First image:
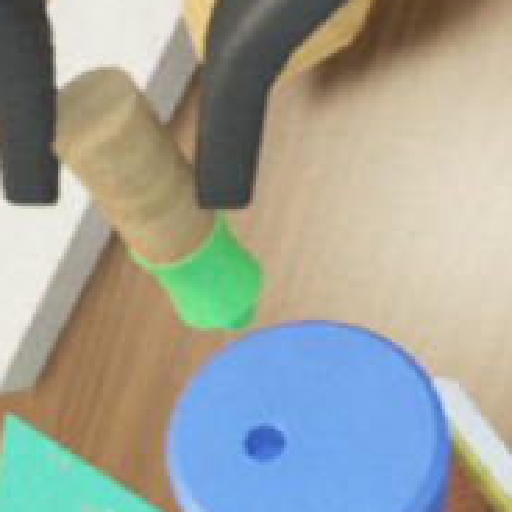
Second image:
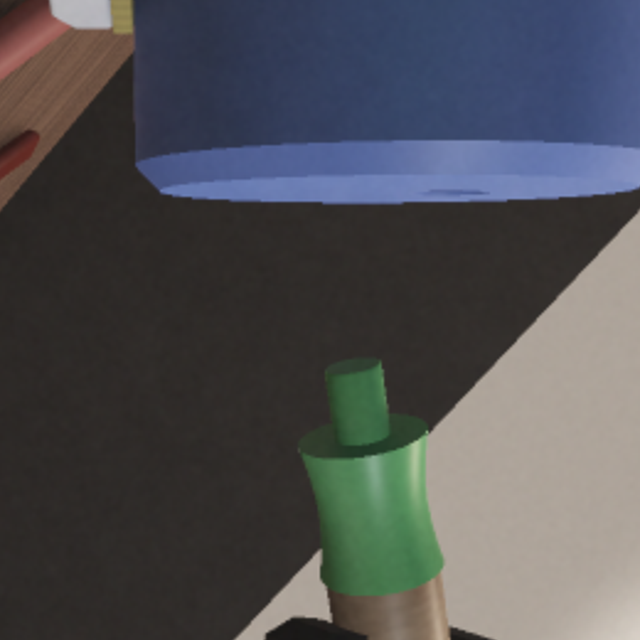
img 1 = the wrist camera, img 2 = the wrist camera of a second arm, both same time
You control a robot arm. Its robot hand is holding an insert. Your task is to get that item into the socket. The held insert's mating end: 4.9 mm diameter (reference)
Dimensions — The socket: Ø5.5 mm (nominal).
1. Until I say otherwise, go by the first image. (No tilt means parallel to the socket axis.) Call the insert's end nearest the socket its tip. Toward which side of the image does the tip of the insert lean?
Right
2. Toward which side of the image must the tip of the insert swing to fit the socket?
Left
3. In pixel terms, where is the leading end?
(237, 314)
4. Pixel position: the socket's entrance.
(265, 441)
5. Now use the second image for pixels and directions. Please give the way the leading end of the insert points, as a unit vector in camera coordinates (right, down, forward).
[-0.19, -0.91, -0.38]
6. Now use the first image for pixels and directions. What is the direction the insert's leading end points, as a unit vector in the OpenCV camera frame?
[0.42, 0.43, 0.80]
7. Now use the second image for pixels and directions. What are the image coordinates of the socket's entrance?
(448, 193)
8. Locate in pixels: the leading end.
(352, 365)
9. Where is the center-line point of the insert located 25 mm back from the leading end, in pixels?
(389, 621)
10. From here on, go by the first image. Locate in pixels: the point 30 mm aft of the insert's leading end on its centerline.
(131, 168)
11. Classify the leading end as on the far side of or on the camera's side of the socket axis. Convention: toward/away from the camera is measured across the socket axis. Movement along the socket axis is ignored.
far side
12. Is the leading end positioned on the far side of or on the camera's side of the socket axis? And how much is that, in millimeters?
far side, 11 mm
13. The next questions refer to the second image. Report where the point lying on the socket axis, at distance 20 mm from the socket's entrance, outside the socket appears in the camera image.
(435, 456)
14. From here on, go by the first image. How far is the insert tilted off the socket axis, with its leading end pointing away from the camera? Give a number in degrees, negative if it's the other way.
-3
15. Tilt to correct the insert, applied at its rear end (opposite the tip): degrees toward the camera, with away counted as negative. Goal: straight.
3°
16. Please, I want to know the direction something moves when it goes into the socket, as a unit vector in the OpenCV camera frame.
[0.19, 0.46, 0.87]
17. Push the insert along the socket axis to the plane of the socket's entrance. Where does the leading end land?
(251, 370)
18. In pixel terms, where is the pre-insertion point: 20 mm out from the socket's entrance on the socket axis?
(245, 363)
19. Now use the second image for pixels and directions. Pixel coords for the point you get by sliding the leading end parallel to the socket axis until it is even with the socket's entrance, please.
(357, 199)
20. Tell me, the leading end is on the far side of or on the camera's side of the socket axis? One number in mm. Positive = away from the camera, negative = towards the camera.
+9
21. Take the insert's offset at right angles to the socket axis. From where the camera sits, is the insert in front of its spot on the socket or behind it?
behind
